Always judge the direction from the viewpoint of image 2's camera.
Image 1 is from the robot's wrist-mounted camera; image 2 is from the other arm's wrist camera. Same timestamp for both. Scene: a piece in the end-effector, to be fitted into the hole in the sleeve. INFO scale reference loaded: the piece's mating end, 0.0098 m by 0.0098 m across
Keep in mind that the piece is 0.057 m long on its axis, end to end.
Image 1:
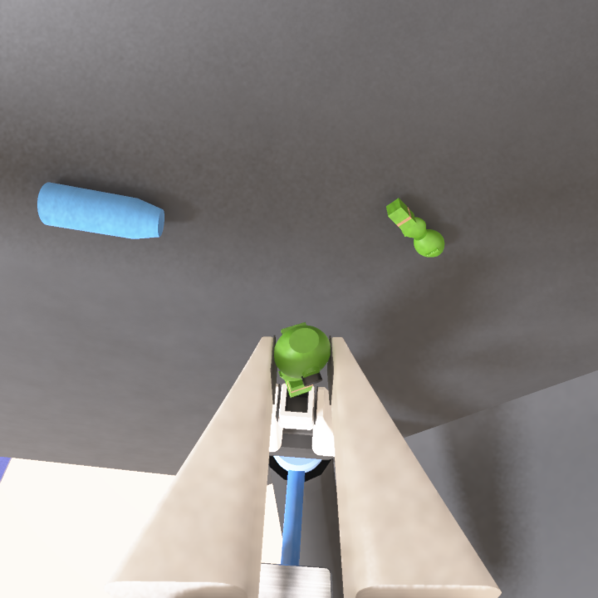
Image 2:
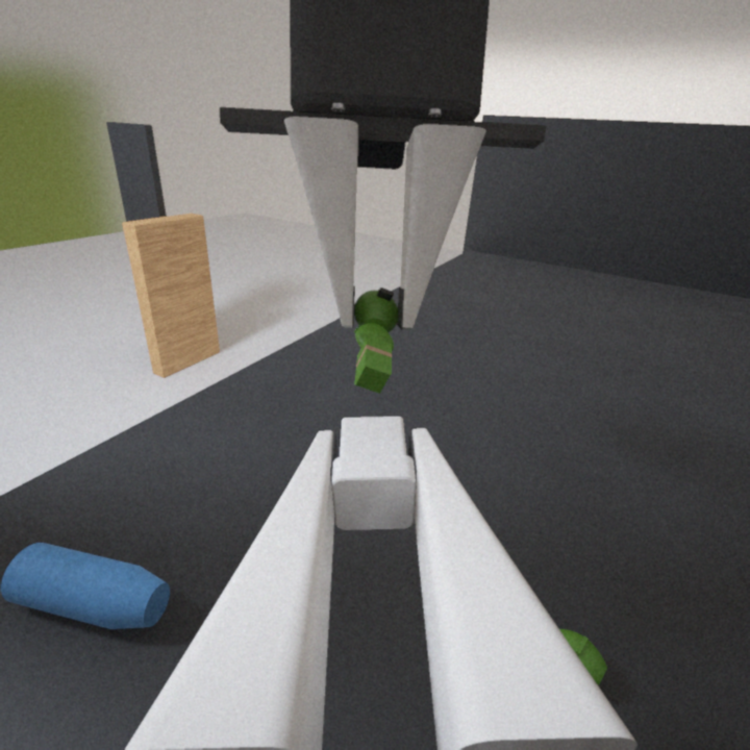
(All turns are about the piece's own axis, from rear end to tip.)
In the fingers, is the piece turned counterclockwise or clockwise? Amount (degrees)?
Clockwise, 20 deg
